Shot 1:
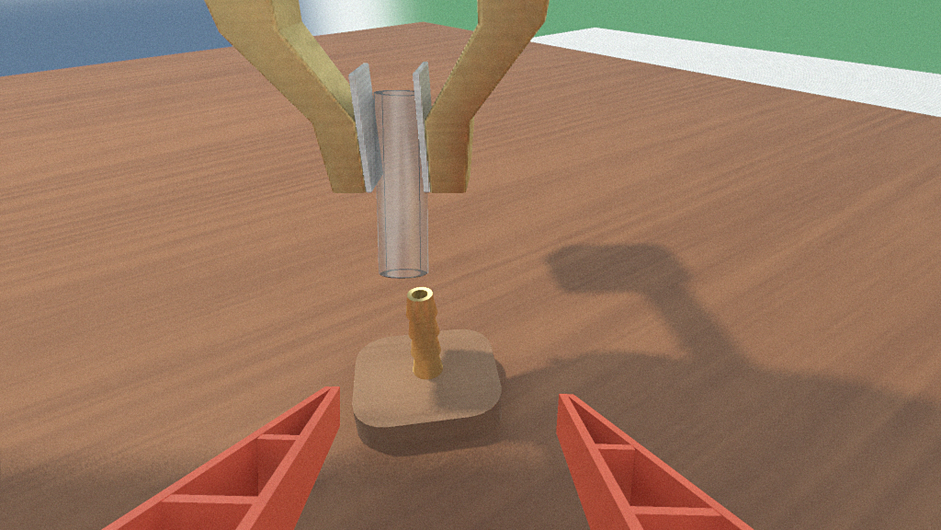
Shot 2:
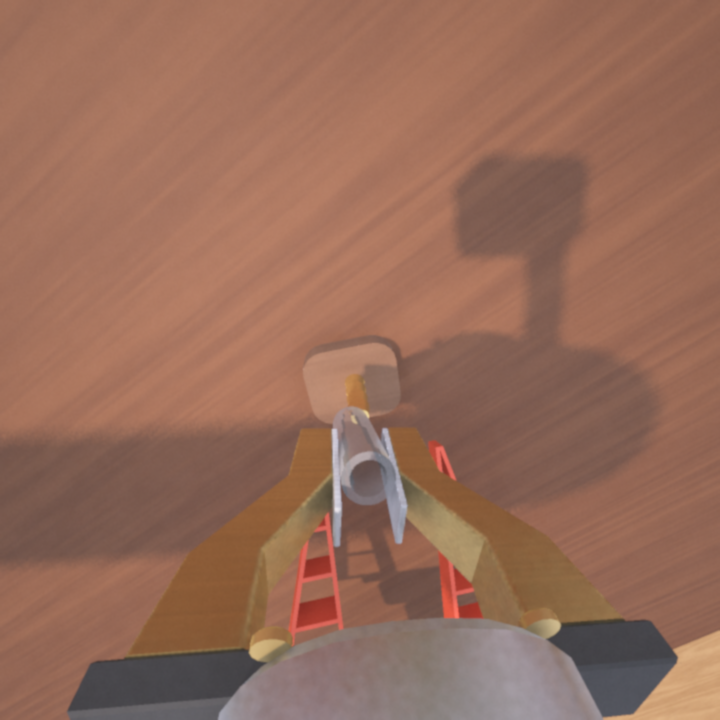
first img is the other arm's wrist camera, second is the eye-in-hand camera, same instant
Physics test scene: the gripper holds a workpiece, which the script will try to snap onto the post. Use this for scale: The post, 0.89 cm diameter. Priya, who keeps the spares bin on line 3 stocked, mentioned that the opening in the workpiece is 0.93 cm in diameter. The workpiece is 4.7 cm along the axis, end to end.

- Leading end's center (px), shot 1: (403, 273)
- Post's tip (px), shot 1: (419, 294)
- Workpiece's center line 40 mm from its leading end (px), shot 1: (400, 120)
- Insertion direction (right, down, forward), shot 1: [0.04, 0.85, 0.52]
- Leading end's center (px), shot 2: (350, 424)
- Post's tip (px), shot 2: (360, 416)
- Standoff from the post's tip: 6 mm
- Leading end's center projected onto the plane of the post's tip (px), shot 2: (349, 414)
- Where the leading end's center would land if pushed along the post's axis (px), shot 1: (406, 291)
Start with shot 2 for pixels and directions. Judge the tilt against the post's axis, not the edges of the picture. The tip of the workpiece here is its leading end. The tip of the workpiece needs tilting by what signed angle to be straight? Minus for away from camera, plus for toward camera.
+19.8°
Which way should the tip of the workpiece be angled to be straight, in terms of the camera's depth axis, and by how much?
Toward the camera, 19.8°
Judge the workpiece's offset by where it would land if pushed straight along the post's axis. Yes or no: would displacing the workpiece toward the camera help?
No
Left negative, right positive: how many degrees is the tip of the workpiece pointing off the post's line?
-3.8°
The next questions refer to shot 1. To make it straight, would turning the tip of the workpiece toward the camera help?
No
